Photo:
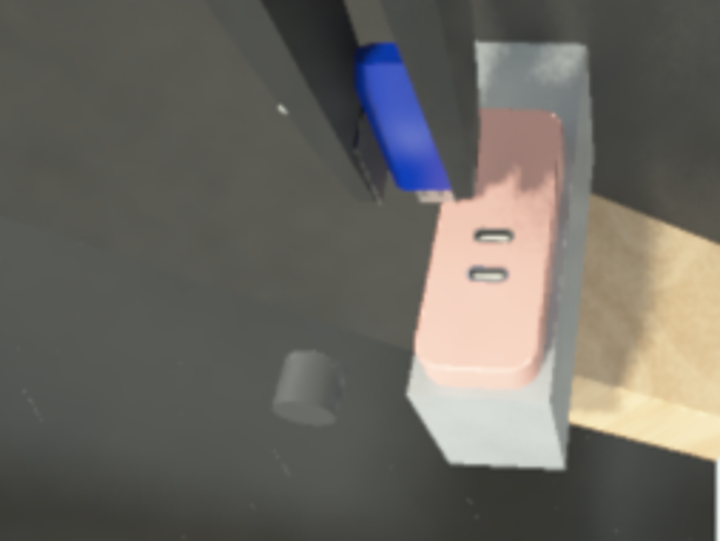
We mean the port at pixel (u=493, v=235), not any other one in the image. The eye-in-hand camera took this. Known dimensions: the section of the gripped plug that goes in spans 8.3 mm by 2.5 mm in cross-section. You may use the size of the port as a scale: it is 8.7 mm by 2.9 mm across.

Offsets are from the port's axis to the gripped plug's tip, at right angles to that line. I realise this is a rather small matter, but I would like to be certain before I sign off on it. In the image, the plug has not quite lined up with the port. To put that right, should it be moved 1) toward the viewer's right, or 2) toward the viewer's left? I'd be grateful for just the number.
1
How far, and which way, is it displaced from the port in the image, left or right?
10.1 mm left
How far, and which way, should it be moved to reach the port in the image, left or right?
10.1 mm right
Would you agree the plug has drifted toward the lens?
No
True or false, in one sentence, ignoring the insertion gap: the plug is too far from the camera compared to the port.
True, it is too far from the camera.
